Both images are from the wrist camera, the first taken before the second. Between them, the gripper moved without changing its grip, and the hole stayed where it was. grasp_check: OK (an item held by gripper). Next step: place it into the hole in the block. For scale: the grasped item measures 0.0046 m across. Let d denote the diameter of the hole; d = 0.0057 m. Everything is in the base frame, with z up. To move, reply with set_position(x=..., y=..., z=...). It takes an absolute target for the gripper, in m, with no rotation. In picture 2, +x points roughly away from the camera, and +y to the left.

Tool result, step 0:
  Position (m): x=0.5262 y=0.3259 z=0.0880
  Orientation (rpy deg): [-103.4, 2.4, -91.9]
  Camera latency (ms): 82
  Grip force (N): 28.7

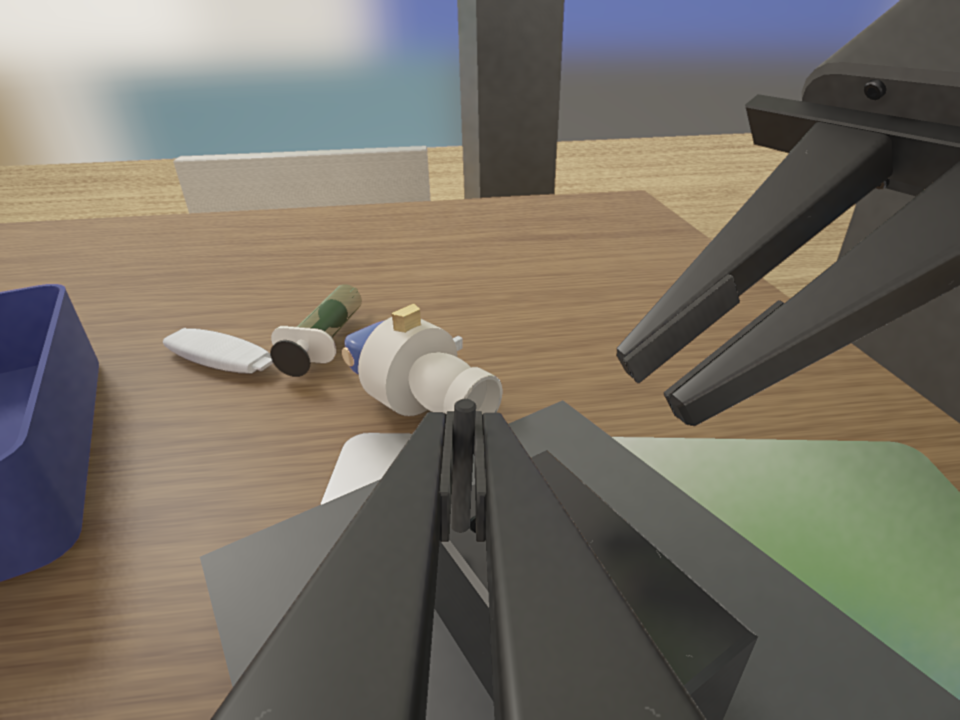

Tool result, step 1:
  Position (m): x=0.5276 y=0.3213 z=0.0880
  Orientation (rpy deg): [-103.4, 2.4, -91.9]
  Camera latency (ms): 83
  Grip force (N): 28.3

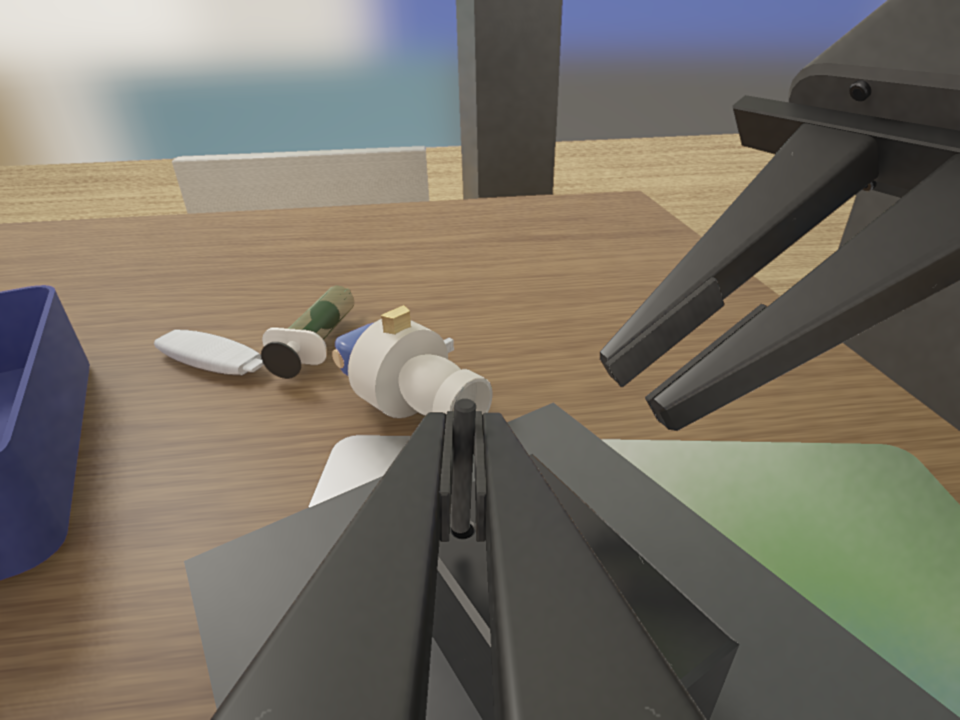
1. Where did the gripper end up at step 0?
x=0.5262 y=0.3259 z=0.0880

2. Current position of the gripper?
x=0.5276 y=0.3213 z=0.0880

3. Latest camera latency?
83 ms
